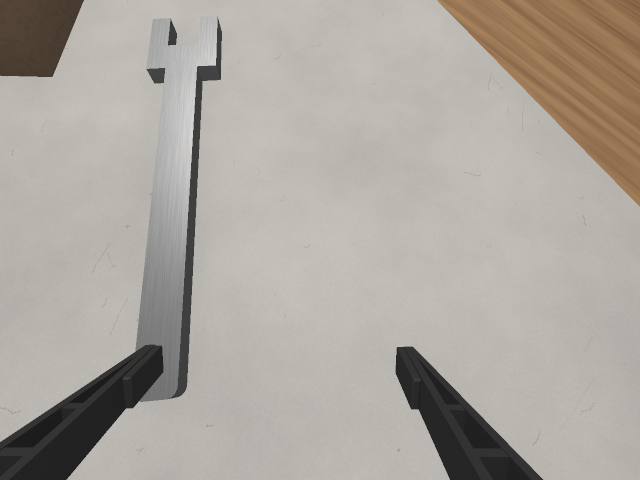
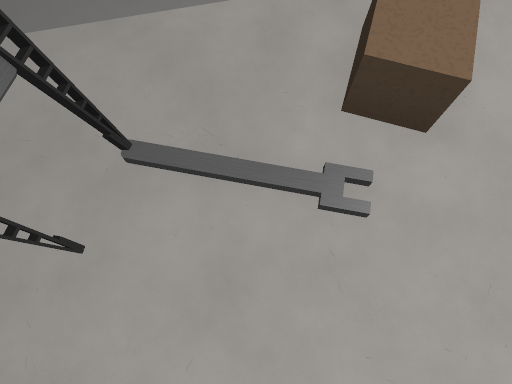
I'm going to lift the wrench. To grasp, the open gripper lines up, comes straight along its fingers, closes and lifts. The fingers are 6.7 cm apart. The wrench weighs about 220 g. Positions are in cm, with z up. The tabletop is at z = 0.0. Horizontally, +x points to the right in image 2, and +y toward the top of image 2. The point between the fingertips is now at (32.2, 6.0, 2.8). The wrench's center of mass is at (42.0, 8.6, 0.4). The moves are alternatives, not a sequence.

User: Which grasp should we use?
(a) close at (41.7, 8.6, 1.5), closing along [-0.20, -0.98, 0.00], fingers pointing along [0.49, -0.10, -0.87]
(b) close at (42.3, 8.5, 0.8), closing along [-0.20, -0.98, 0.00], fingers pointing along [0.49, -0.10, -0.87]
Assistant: (b)

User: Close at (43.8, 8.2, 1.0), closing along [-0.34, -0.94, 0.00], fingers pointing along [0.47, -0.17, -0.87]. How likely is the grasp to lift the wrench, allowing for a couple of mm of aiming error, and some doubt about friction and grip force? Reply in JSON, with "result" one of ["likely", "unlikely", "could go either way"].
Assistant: {"result": "could go either way"}

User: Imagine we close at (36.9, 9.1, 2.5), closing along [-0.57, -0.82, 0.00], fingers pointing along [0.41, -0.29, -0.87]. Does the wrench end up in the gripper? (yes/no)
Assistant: no
